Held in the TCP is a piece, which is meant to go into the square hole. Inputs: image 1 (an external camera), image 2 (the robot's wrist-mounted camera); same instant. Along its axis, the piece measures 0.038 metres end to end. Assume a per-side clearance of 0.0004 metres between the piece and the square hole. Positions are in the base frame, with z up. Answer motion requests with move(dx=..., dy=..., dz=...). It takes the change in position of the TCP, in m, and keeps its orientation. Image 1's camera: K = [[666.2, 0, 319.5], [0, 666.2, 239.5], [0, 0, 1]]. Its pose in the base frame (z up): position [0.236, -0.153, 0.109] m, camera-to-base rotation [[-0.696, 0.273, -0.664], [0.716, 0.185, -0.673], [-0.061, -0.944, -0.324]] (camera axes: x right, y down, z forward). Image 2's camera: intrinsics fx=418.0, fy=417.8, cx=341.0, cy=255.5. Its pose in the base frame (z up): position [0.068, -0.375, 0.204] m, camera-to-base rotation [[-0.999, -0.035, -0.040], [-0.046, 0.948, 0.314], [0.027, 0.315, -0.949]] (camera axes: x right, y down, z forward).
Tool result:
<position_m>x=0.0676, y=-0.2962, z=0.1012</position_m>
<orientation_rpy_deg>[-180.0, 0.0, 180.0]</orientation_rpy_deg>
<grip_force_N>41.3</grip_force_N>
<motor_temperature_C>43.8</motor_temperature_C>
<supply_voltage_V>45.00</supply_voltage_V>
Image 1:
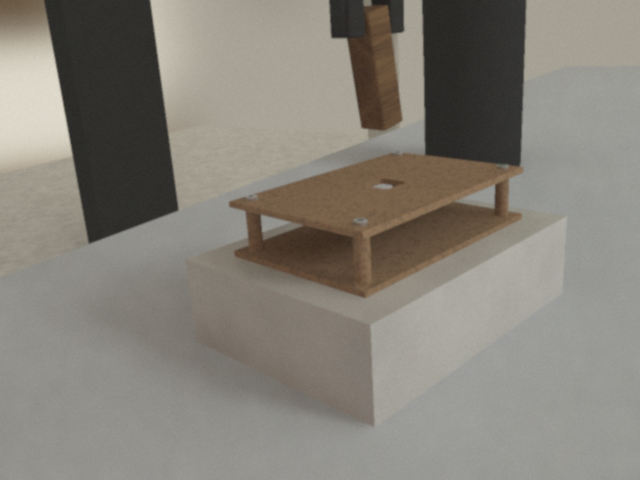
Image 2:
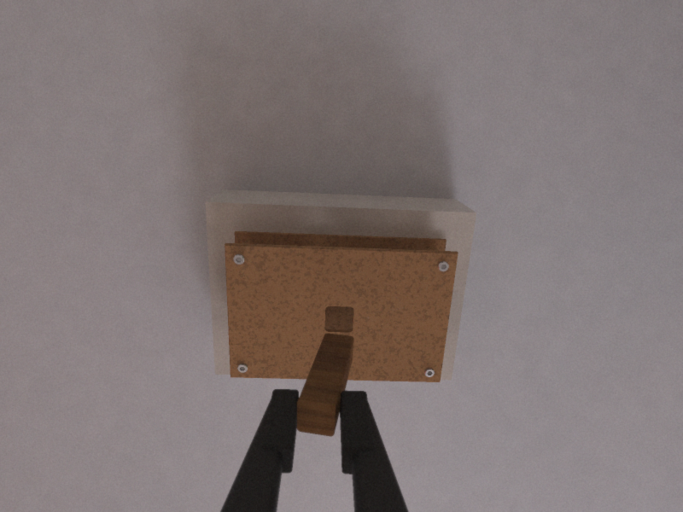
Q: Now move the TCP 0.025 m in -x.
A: move(dx=-0.0250, dy=0.0000, dz=0.0000)
